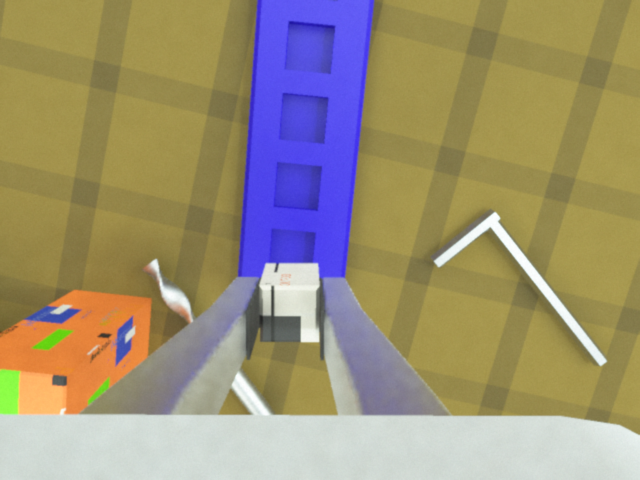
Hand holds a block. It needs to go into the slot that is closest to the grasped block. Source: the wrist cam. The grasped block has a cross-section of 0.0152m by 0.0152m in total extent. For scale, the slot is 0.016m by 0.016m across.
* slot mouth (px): [291, 252]
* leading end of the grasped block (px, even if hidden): [292, 287]
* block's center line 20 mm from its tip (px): [289, 309]
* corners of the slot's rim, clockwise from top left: [271, 228], [315, 232], [311, 275], [268, 271]
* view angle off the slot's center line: 10.9 degrees

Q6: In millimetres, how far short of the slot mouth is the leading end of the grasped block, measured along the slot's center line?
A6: Hard to tell when looking along the axis: roughly 20 to 41 mm. A side view would settle it.
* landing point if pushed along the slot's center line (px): [295, 262]
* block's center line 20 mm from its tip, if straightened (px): [289, 306]

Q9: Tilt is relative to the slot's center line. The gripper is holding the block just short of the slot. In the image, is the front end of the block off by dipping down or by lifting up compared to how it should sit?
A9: up

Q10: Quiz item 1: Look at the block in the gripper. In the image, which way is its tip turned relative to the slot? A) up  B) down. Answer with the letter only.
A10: A

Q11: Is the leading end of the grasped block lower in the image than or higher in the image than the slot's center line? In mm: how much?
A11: lower, 4 mm

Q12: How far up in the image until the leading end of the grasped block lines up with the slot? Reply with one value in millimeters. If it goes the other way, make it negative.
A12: 4

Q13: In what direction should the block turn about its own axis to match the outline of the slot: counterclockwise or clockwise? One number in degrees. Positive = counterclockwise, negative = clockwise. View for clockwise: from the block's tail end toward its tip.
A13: -4.8

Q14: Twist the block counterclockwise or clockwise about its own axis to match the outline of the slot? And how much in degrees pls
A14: clockwise, 4.8 degrees
